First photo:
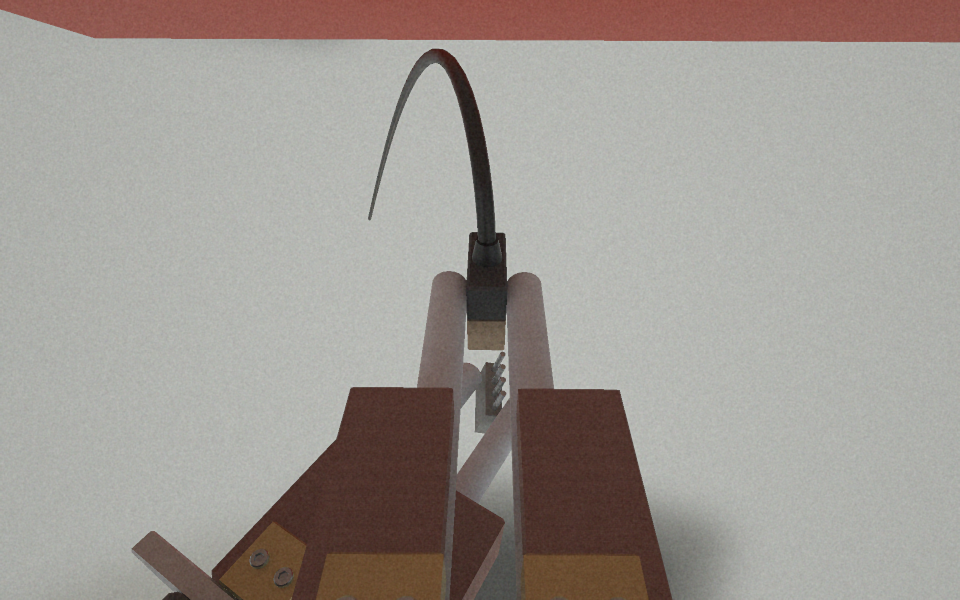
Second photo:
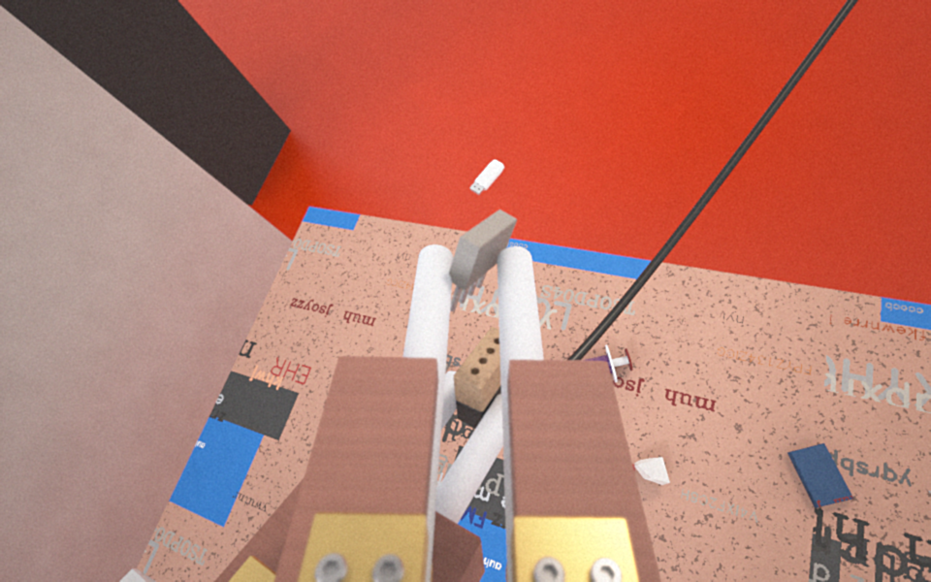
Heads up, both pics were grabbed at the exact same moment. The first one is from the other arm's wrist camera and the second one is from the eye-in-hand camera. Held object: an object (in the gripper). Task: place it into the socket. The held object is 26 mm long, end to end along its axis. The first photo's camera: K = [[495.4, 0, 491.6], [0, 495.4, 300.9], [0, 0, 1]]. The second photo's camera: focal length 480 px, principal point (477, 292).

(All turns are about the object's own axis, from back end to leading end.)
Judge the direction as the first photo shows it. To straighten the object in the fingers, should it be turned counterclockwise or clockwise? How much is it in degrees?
clockwise, 31.2°
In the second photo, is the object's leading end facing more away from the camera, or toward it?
away
